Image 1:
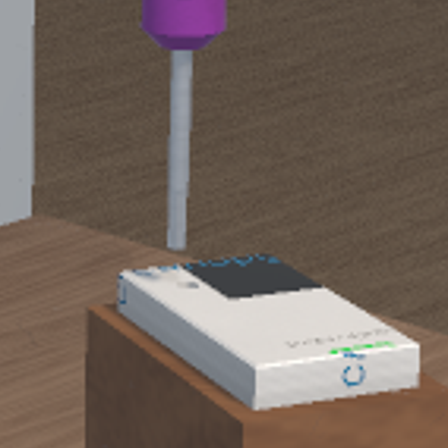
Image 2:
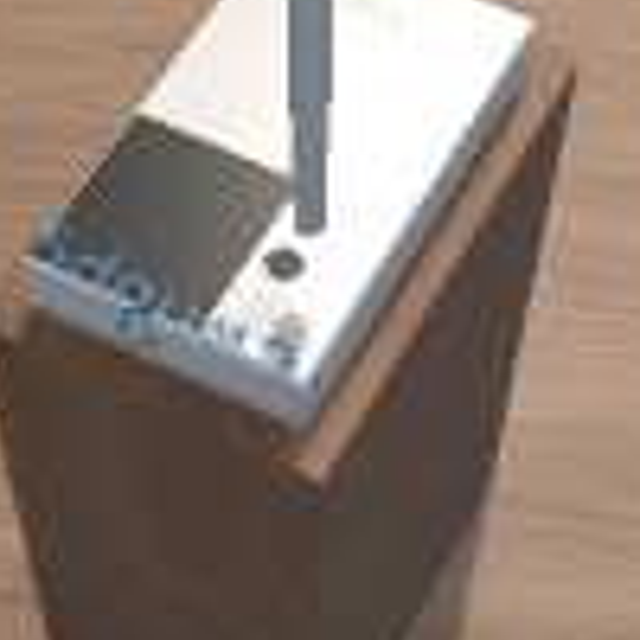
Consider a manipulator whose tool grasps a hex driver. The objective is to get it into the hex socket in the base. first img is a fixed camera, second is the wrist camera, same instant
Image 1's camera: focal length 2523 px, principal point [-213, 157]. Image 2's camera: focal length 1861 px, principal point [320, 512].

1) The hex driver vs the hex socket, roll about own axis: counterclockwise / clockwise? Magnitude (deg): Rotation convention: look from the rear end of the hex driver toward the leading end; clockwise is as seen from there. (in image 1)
Can't tell exactly from this view: somewhere between 34 deg clockwise and 9 deg counterclockwise. I'd look again from closer, or from another side.
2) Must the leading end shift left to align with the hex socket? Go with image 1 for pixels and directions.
No
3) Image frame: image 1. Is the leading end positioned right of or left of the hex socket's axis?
Left
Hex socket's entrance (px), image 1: [187, 284]
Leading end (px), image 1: [176, 247]
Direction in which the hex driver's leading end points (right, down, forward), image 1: [0.01, 0.97, 0.26]
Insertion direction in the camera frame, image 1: [0.02, 0.96, 0.28]
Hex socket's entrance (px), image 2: [284, 264]
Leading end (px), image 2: [309, 225]
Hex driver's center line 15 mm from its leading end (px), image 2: [310, 106]
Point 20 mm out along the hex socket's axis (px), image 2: [285, 111]
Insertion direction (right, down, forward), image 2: [-0.02, 0.49, 0.87]
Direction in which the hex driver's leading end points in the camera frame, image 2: [-0.01, 0.48, 0.88]
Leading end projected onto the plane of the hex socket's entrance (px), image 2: [308, 273]
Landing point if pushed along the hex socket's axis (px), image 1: [175, 286]
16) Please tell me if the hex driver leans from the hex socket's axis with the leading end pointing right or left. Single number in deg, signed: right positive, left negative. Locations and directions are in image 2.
+1
